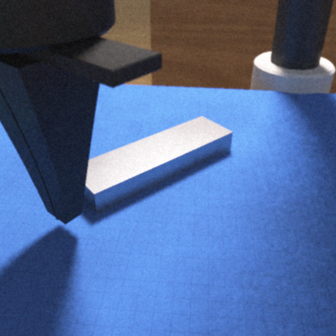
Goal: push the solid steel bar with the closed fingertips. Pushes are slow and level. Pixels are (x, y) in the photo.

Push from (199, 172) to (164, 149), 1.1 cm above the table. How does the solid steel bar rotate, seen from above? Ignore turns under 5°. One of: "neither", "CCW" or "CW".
CCW
